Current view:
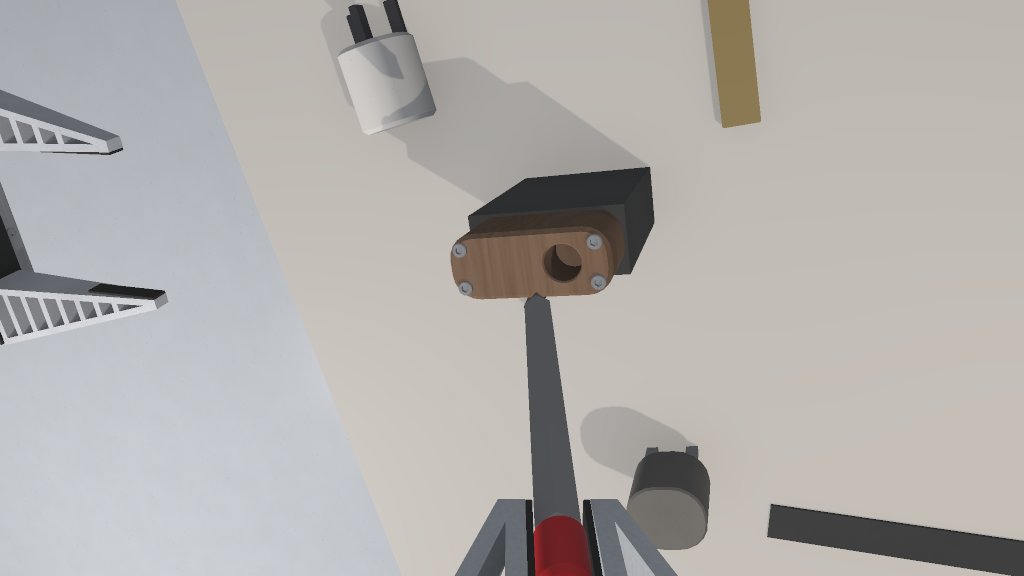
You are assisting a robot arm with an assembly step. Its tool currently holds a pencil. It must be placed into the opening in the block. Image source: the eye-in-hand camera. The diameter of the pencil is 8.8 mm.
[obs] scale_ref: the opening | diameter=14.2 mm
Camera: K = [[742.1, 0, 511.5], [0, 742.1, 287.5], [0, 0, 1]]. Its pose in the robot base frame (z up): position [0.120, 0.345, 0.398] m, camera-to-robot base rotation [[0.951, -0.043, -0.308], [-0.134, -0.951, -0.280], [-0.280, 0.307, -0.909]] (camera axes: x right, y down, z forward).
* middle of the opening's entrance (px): [562, 263]
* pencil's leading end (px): [536, 293]
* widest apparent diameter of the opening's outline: 39 px
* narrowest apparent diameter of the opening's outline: 36 px
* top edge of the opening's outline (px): [562, 244]
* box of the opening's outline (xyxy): [543, 244, 581, 281]
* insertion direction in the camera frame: [0.28, -0.31, 0.91]
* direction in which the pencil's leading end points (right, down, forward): [0.00, -0.32, 0.95]
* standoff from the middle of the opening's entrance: 38 mm
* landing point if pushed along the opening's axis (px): [562, 260]
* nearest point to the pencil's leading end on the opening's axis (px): [536, 296]

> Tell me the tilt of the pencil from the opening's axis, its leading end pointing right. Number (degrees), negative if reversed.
-16

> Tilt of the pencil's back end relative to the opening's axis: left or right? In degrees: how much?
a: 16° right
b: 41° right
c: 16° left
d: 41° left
a

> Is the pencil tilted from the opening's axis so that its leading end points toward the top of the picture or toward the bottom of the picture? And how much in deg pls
0°

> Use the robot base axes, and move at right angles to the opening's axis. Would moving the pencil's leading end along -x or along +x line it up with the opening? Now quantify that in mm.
0 mm

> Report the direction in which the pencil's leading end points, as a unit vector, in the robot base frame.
[-0.28, 0.04, -0.96]

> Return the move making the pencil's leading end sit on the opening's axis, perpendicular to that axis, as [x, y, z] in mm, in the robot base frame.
[-0.2, -0.8, 0.0]
